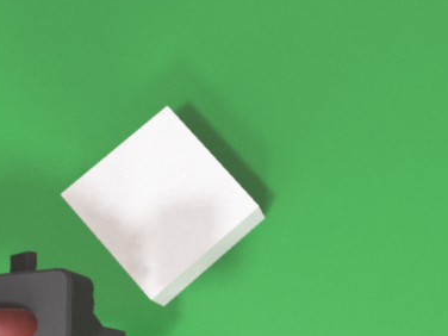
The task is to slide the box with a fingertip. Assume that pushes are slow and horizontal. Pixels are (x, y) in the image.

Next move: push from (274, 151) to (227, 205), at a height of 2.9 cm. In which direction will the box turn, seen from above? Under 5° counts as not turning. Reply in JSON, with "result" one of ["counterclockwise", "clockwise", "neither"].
{"result": "clockwise"}
